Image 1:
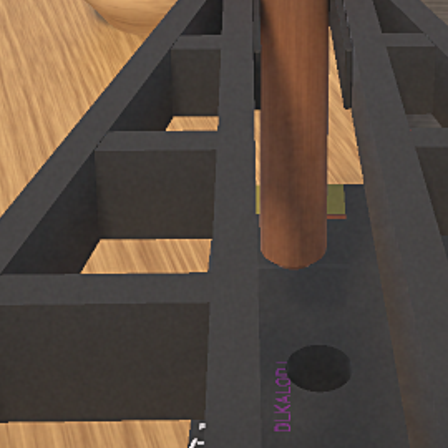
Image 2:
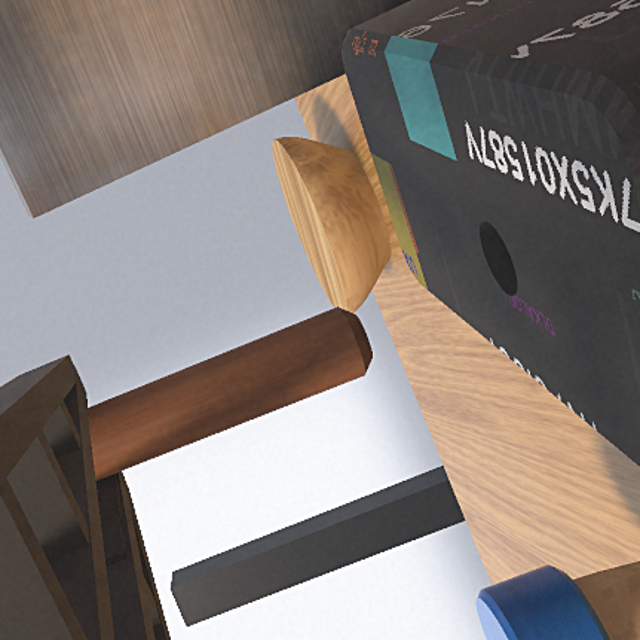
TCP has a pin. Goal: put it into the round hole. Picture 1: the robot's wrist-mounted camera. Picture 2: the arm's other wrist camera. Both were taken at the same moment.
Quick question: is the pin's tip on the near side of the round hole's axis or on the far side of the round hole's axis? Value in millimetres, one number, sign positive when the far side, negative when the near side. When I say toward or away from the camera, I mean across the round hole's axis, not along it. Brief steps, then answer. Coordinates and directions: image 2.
Image 2: tip at (363, 336), round hole at (498, 258)
Image 1: tip at (293, 256), round hole at (319, 367)
Let g be the gap along the axis, d the offset away from image 2's camera, and s the offset downward in image 2
s ≈ 2.3 mm
In image 2 it looks 17.1 mm out along the axis: 0.96 g + 0.27 d = 17.1
In image 1 it looks -3.4 mm across the axis (right is positive): -0.41 d - 0.91 s = -3.4
Solving: g = 16.9 mm, d = 3.2 mm
Answer: +3.2
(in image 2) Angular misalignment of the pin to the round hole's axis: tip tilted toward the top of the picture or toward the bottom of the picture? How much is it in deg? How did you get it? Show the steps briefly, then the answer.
Tip at (363, 336)
30 mm back along its center line: (136, 426)
If it were straight, that would be at (138, 430)
The difference has a component of 4.4 px toward the top of the picture
At about 7.86 px/mm, that's 4.4 / 7.86 = 0.6 mm
Its back end leans asin(0.6 / 30) = 1° that way, so its tip points toward the bottom of the picture
Answer: down, 1°
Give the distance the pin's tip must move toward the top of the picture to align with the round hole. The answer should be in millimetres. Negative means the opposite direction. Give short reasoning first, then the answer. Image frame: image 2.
Tip at (363, 336), round hole at (498, 258)
Gap along the axis ≈ 16.9 mm
Pushed straight in, it lands at (498, 279)
Its miss has a component of 19.3 px toward the bottom of the picture
Scale that way ≈ 8.45 px/mm
Offset = 19.3 / 8.45 = 2.3 mm
Answer: +2.3
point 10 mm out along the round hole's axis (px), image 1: (318, 308)
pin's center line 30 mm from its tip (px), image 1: (293, 59)
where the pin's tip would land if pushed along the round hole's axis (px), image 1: (295, 357)
